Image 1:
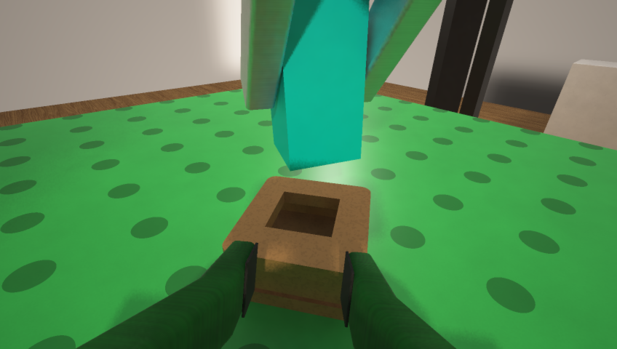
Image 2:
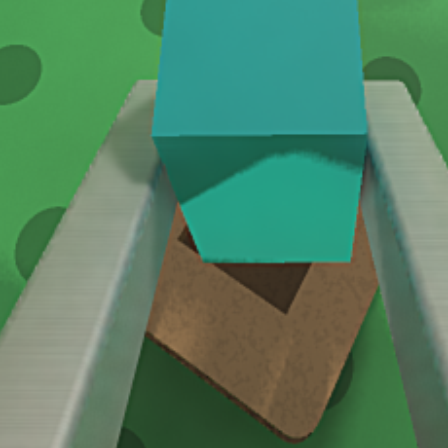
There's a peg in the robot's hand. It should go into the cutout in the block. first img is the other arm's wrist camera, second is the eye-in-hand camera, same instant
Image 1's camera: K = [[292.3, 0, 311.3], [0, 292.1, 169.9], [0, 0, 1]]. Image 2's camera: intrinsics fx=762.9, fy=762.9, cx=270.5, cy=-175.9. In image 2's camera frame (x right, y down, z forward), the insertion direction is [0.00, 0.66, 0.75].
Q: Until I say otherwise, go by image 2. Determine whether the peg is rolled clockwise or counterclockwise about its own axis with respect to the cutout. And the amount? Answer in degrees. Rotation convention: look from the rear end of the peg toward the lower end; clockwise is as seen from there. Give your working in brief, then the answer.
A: Across its lower end, its midline runs from [207, 185] to [345, 184]
Matched to the cutout, that would run from [219, 149] to [338, 222]
So it's rolled about 30° counterclockwise
So: 30 deg counterclockwise

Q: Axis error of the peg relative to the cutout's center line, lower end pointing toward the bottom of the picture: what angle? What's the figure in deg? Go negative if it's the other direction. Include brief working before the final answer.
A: Lower end at [276, 184]
50 mm back along its center line: [266, 87]
If it were straight, that would be at [279, 95]
The difference has a component of 8.2 px toward the top of the picture
At about 5.74 px/mm, that's 8.2 / 5.74 = 1.4 mm
Its rear end leans asin(1.4 / 50) = 2° that way, so its lower end points toward the bottom of the picture
So: +2

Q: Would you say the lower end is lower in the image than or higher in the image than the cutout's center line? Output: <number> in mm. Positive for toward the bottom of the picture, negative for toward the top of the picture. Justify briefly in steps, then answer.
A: Lower end at [276, 184], cutout at [263, 215]
Gap along the axis ≈ 34.7 mm
Pushed straight in, it lands at [275, 226]
Its miss has a component of 10.6 px toward the bottom of the picture
Scale that way ≈ 4.29 px/mm
Offset = 10.6 / 4.29 = 2.5 mm
So: +2.5

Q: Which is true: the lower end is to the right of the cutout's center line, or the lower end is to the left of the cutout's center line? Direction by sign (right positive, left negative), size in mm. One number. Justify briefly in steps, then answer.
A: Lower end at [276, 184], cutout at [263, 215]
Gap along the axis ≈ 34.7 mm
Pushed straight in, it lands at [275, 226]
Its miss has a component of 11.9 px right
Scale that way ≈ 3.92 px/mm
Offset = 11.9 / 3.92 = 3.0 mm
So: +3.0

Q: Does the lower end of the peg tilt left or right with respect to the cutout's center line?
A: right
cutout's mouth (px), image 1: [305, 211]
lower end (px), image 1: [314, 150]
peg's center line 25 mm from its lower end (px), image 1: [313, 94]
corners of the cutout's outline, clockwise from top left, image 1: [284, 191], [340, 199], [331, 237], [264, 226]
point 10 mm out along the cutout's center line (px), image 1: [305, 195]
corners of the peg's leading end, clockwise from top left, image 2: [211, 117], [341, 115], [350, 262], [203, 262]
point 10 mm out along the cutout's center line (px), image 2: [263, 204]
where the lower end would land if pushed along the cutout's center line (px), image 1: [312, 213]
